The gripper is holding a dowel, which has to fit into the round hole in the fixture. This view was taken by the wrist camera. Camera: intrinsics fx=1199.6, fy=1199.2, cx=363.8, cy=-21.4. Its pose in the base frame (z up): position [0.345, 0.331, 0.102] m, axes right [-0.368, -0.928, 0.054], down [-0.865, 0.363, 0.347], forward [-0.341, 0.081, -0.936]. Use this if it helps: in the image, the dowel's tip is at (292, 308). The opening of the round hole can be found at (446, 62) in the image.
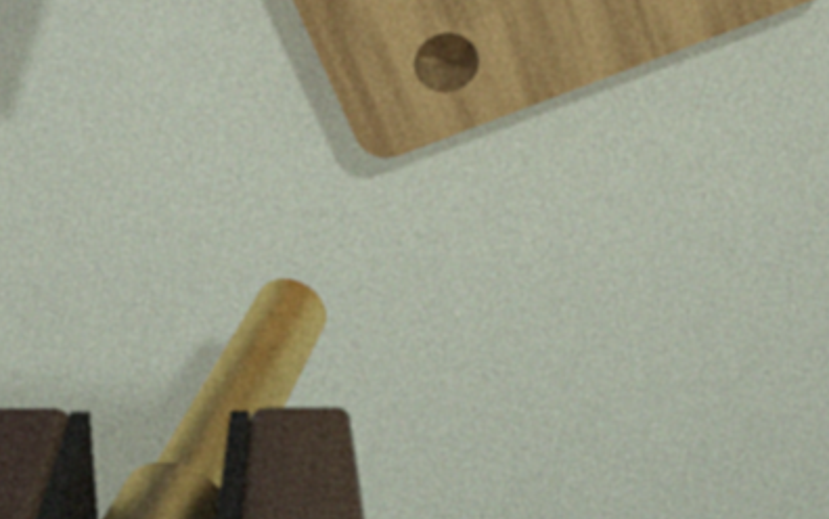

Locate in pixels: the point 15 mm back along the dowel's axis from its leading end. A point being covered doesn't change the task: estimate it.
(236, 409)

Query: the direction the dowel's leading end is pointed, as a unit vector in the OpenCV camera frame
[0.27, -0.34, 0.90]

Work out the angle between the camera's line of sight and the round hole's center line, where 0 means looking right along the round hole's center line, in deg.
25

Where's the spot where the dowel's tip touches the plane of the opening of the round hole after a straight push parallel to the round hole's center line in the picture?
(292, 144)

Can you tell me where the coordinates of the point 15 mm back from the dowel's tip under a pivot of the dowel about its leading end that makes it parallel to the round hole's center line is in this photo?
(291, 412)

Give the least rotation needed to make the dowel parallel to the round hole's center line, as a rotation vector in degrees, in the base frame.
[18, -7, 0]

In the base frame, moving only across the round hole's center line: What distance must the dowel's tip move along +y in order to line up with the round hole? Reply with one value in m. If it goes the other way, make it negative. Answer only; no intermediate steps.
-0.022

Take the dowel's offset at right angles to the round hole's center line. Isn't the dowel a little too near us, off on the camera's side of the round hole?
No

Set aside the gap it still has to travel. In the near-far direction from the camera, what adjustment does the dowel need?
Move it nearer the camera.

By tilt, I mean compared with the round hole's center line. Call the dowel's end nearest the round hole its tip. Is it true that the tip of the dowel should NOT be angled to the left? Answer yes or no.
no

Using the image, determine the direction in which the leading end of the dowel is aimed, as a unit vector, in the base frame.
[-0.11, -0.30, -0.95]
